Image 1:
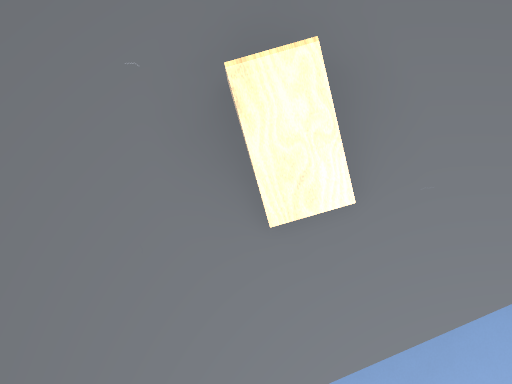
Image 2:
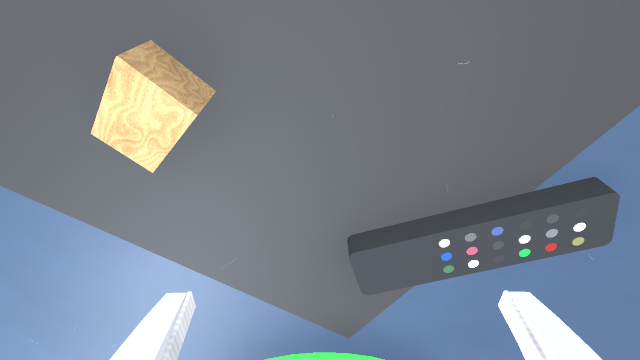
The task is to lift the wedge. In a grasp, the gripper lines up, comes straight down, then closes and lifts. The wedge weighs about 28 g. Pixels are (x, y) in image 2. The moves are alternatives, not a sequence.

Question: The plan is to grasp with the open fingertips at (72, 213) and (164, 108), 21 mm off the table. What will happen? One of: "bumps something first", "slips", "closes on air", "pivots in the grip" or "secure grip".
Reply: bumps something first

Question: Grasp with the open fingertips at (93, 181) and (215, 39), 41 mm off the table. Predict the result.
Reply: The fingers miss it, and close on air.
